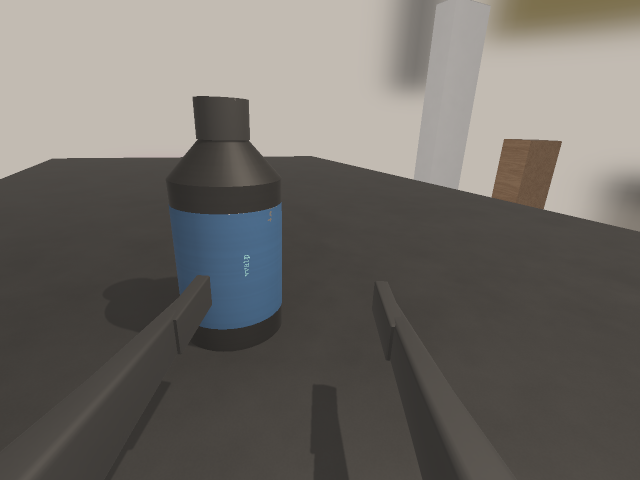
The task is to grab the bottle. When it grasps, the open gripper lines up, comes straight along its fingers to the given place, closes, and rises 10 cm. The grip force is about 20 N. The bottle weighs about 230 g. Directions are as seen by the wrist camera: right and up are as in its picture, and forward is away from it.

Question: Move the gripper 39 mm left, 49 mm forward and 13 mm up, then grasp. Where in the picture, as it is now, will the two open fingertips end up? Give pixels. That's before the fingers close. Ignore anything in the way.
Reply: (172, 254) and (292, 258)

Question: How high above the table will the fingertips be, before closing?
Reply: 50 mm

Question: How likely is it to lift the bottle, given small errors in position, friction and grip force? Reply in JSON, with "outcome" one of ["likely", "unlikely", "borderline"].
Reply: {"outcome": "borderline"}

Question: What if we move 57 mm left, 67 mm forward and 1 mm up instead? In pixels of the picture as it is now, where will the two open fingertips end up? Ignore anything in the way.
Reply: (157, 271) and (266, 275)

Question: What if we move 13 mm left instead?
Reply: (179, 290) and (341, 295)
